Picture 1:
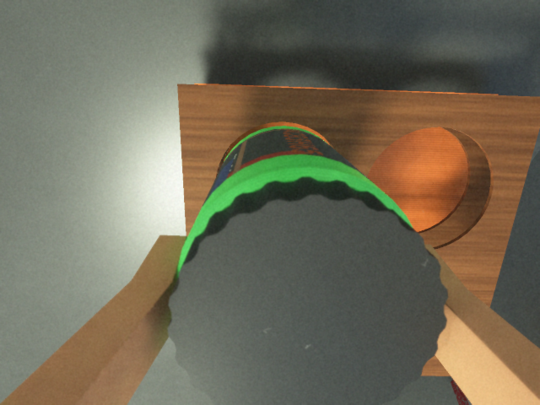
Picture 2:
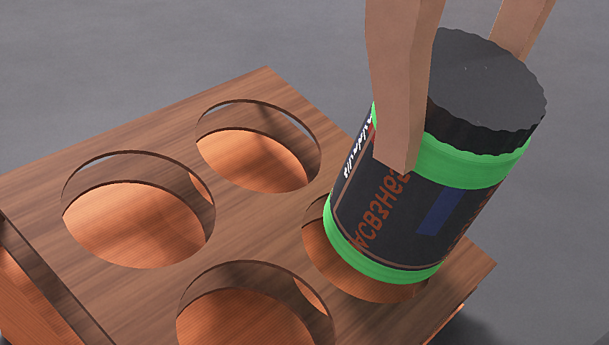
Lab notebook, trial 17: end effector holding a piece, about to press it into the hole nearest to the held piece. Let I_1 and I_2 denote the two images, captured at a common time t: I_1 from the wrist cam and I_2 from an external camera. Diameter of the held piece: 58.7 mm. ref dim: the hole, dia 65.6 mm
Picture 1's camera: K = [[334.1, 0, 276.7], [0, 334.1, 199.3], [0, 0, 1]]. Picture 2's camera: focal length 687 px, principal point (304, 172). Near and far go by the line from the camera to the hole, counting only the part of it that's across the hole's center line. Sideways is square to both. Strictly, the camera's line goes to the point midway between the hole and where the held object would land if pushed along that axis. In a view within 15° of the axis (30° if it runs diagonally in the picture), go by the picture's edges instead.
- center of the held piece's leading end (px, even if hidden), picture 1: (281, 189)
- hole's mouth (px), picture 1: (281, 188)
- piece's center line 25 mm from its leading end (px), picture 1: (285, 208)
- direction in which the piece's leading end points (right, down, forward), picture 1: [-0.05, -0.32, 0.95]
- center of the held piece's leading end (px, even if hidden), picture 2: (383, 231)
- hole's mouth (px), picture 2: (368, 242)
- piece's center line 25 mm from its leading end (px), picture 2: (404, 196)
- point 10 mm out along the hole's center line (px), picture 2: (376, 229)
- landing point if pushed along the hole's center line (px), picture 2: (373, 247)
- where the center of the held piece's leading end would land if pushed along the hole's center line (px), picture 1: (281, 182)
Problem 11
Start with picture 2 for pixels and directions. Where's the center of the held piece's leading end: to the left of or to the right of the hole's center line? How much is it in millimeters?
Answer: 3 mm right
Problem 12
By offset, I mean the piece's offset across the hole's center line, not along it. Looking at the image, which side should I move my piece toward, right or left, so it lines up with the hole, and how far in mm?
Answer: Left, 3 mm
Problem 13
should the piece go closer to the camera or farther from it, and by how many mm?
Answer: farther from the camera, 1 mm
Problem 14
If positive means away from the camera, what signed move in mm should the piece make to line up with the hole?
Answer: +1 mm
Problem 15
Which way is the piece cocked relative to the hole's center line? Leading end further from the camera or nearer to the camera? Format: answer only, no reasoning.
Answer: further
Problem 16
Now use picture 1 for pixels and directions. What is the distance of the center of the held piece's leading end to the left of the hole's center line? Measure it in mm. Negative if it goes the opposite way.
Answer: 0
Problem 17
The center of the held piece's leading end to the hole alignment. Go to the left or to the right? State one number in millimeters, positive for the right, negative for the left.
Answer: 0
